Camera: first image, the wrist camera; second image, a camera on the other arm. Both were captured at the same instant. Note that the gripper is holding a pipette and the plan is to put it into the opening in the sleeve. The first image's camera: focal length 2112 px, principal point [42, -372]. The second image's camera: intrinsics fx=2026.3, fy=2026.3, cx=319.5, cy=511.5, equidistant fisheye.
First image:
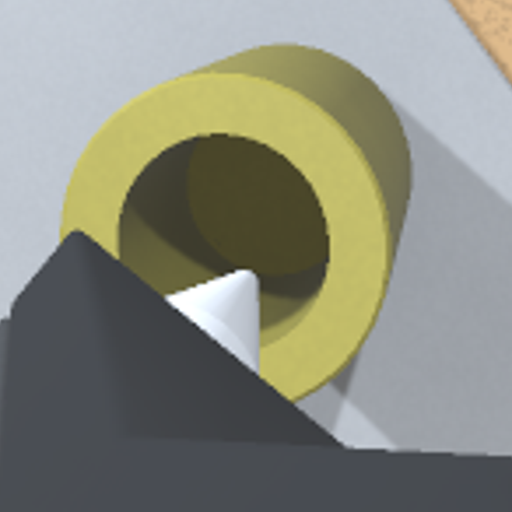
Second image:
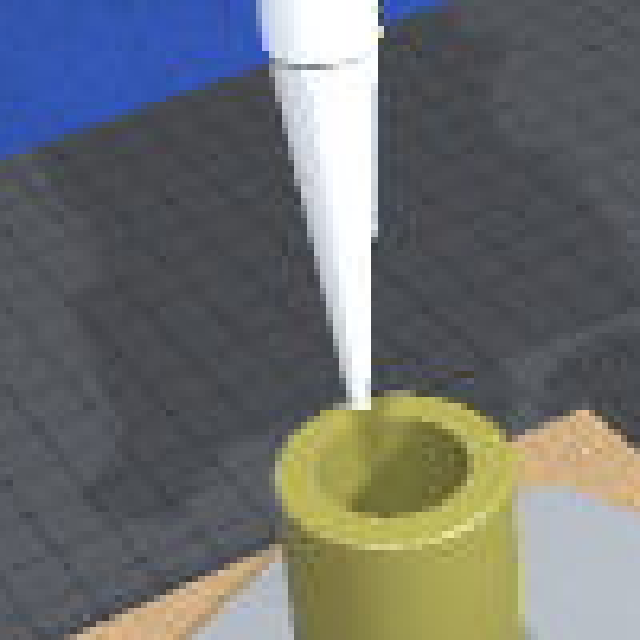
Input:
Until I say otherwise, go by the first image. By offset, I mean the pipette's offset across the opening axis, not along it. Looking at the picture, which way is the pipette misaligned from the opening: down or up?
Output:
Down
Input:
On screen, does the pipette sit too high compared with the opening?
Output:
No
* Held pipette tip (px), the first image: [244, 284]
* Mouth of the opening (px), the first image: [222, 242]
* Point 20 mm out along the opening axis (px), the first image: [189, 279]
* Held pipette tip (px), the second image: [359, 404]
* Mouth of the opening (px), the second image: [392, 466]
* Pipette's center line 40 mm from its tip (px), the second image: [325, 75]
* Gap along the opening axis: 7.9 mm
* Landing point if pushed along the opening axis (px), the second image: [364, 461]
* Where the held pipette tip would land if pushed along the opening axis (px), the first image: [255, 269]
